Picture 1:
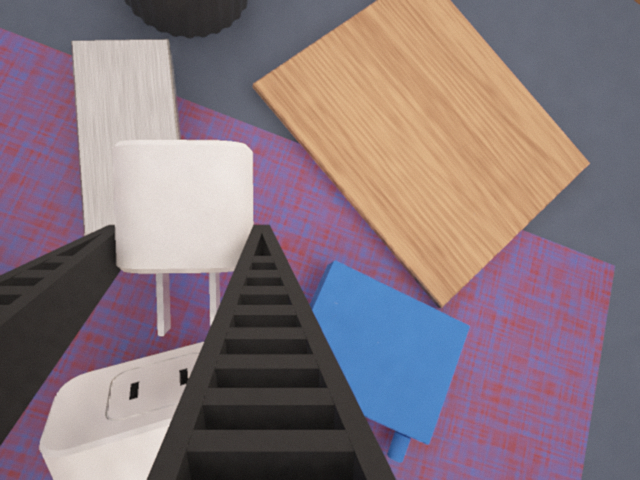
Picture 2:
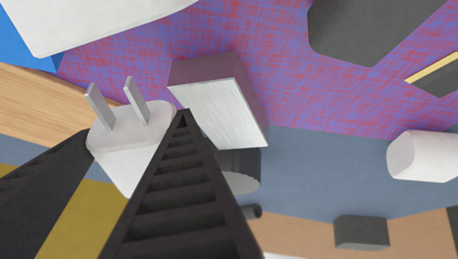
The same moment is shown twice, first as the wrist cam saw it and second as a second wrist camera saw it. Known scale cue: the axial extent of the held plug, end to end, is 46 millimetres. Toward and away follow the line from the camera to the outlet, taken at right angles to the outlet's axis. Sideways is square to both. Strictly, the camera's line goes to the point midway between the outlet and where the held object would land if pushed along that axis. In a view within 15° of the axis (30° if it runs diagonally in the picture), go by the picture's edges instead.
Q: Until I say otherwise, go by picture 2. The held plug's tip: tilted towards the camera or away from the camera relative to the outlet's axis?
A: towards
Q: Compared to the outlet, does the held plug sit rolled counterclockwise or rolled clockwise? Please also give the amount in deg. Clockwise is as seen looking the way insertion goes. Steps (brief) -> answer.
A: Across its tip, its midline runs from (86, 88) to (129, 81)
Matched to the outlet, that would run from (88, 85) to (127, 84)
So it's rolled about 13° clockwise
So: clockwise, 13°
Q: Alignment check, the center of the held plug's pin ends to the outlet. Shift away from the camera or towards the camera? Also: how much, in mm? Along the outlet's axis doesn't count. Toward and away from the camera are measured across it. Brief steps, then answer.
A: Picture 2: tip at (107, 84), outlet at (118, 27)
Picture 1: tip at (190, 332), outlet at (159, 383)
Let g be the gap along the axis, d the offset away from picture 2's camera, and s the offset to the right in picture 2
s ≈ -10.3 mm
In picture 2 it looks 14.1 mm out along the axis: 1.0 g - 0.06 d = 14.1
In picture 1 it looks 10.3 mm across the axis (right is positive): 0.76 d - 0.64 s = 10.3
Solving: g = 14.4 mm, d = 4.9 mm
So: towards, 4.9 mm
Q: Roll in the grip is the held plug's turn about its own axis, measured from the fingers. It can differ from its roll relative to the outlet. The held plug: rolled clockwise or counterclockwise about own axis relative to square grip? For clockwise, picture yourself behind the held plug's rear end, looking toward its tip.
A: counterclockwise
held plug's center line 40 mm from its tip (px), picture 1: (186, 172)
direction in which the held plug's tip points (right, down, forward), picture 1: [0.00, 1.00, 0.08]
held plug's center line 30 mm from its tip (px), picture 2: (144, 148)
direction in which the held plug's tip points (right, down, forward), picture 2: [-0.20, -0.69, -0.70]
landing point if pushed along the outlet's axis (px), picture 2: (83, 40)
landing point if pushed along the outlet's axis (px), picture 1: (202, 378)
